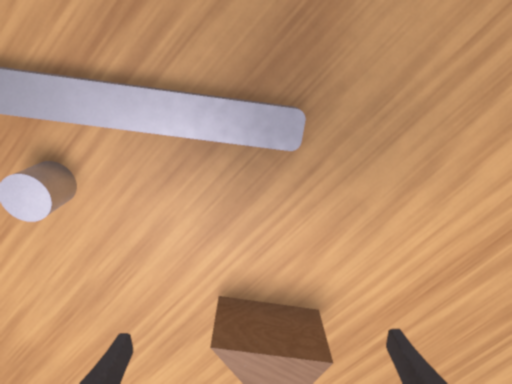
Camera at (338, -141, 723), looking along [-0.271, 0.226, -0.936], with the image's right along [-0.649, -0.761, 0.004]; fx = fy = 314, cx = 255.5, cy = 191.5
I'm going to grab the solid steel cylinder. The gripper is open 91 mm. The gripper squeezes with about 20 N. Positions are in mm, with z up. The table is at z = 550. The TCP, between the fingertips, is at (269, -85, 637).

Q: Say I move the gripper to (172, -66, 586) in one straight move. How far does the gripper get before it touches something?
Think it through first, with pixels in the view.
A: Path of the gripper's tip: (259, 339) to (338, 382)
Height above the table: 87 mm to 36 mm
After 98 mm, a finger hits the triangular block at (253, 376).
Answer: About 98 mm

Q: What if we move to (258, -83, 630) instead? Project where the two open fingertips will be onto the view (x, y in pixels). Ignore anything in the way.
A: (158, 345) and (392, 341)

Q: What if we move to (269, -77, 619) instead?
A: (135, 317) and (353, 313)

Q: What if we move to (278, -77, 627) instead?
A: (111, 318) and (348, 314)
